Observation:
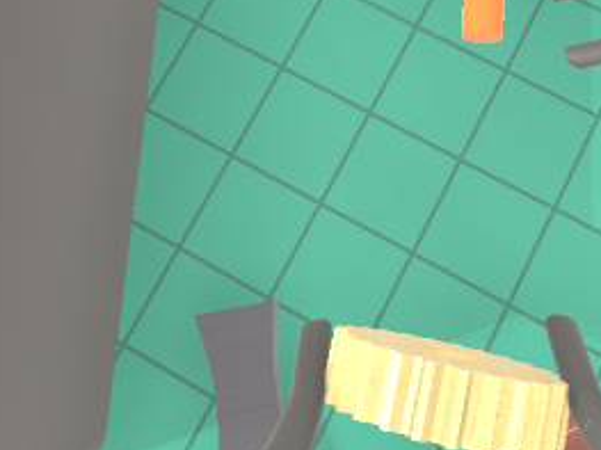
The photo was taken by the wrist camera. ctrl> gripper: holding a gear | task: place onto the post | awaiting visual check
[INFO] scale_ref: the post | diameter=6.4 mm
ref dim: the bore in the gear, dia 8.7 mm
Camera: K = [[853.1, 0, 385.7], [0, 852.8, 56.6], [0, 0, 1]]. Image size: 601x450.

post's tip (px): [481, 37]
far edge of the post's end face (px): [481, 42]
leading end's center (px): [452, 353]
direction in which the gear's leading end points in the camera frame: [0.21, -0.95, 0.22]
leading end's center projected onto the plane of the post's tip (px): [475, 38]
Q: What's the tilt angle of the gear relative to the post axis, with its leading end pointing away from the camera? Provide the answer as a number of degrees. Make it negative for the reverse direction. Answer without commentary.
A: -1
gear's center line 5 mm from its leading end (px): [446, 389]
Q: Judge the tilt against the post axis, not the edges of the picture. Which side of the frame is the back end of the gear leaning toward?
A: Left
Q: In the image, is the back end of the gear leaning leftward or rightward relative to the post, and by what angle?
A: Leftward, 7°
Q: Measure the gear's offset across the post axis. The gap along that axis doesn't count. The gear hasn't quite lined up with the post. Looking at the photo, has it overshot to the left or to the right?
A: It has overshot to the left.
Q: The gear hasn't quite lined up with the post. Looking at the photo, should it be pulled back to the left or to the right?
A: It should be pulled back to the right.
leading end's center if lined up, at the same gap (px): [459, 355]
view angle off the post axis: 74°
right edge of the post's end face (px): [502, 38]
